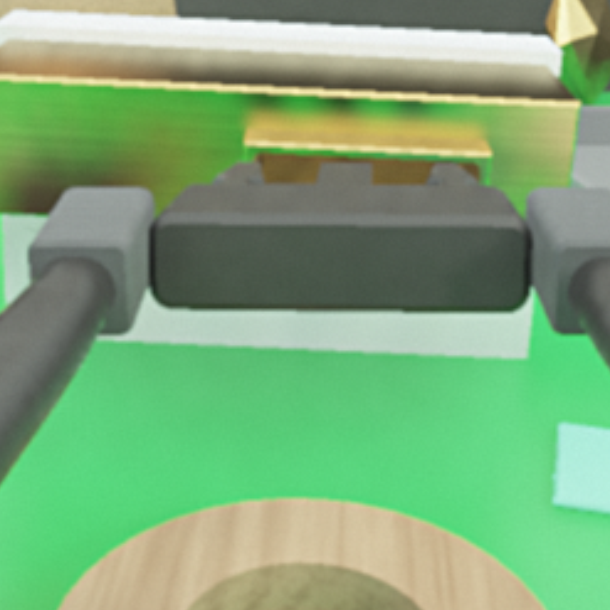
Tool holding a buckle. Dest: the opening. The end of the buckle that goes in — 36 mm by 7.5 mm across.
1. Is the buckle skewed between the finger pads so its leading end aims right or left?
Right
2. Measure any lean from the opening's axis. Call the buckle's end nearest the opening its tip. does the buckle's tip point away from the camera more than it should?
yes
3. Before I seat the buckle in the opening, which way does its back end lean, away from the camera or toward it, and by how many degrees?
Toward the camera, by 9 degrees.
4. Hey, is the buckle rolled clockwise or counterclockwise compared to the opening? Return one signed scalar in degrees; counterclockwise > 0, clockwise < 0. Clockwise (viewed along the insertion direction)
3
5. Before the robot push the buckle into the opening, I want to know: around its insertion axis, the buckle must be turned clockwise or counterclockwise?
Clockwise
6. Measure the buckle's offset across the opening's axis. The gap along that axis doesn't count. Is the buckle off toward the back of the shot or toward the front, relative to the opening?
Toward the front
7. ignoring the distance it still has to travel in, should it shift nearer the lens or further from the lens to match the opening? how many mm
further from the lens, 5 mm
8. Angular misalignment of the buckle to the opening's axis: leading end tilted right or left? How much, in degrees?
Right, 1 deg
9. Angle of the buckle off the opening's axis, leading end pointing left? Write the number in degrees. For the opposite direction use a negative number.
-1
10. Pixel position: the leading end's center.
x=346, y=187
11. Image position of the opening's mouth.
x=366, y=181
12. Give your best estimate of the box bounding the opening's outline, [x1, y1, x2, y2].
[251, 151, 481, 211]
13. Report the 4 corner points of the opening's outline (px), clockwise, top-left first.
x=253, y=151, x=481, y=162, x=476, y=211, x=251, y=200
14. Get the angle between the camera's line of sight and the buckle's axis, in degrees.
9 deg
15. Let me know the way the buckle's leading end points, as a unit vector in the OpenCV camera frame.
[0.03, -0.17, 0.99]
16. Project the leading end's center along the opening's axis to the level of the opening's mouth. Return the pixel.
x=344, y=152
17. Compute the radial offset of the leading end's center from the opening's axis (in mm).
6 mm
